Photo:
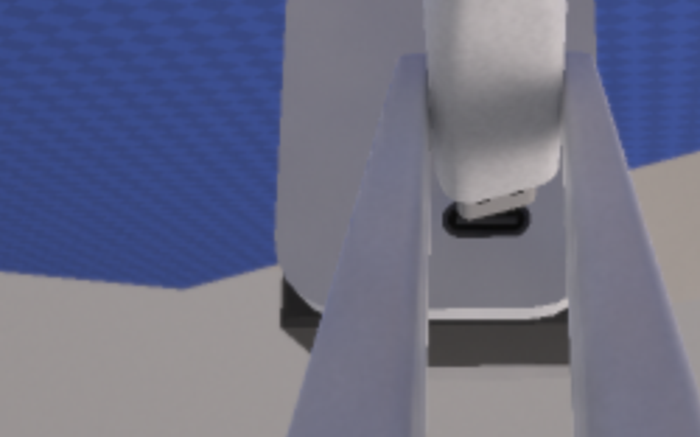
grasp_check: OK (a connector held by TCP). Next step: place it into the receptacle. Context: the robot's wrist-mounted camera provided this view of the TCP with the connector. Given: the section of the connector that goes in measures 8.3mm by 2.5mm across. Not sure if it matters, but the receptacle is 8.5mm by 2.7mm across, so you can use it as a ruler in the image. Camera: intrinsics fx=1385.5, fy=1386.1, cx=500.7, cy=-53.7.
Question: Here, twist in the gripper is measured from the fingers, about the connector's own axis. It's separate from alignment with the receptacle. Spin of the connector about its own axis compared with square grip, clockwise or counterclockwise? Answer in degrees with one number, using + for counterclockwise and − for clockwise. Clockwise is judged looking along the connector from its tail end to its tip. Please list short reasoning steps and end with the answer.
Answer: Across its tip, its midline runs from (459, 213) to (534, 193)
Square in the fingers, that would run from (457, 203) to (536, 202)
So it's rolled about 16° counterclockwise
Answer: +16

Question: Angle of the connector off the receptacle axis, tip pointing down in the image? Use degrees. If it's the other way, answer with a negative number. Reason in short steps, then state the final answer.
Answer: Tip at (497, 203)
30 mm back along its center line: (495, 20)
If it were straight, that would be at (495, 127)
The difference has a component of 113.9 px up in the image
At about 11.1 px/mm, that's 113.9 / 11.1 = 10.3 mm
Its tail end leans asin(10.3 / 30) = 20° that way, so its tip points down in the image
Answer: +20

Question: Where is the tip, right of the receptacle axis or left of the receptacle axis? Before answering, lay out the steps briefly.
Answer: Tip at (497, 203), receptacle at (486, 219)
Gap along the axis ≈ 9.5 mm
Pushed straight in, it lands at (497, 221)
Its miss has a component of 11.2 px right
Scale that way ≈ 9.03 px/mm
Offset = 11.2 / 9.03 = 1.2 mm
Answer: right

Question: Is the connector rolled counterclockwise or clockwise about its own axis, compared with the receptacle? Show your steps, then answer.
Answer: Across its tip, its midline runs from (459, 213) to (534, 193)
Matched to the receptacle, that would run from (457, 203) to (536, 202)
So it's rolled about 16° counterclockwise
Answer: counterclockwise
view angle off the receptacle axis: 11 deg
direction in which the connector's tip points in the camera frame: [0.00, 0.68, 0.74]
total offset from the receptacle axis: 1.3 mm
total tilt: 20 deg
